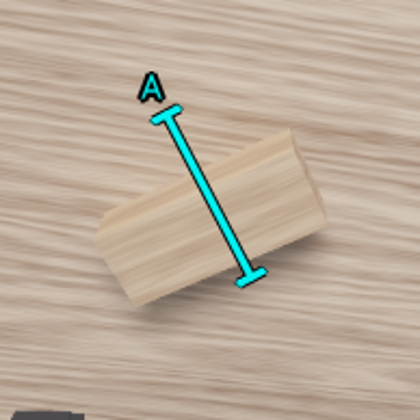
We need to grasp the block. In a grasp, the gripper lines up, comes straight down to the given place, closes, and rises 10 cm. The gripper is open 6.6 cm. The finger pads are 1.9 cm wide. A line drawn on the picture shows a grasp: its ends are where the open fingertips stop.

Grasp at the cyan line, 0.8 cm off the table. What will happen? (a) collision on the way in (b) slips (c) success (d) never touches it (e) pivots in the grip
c
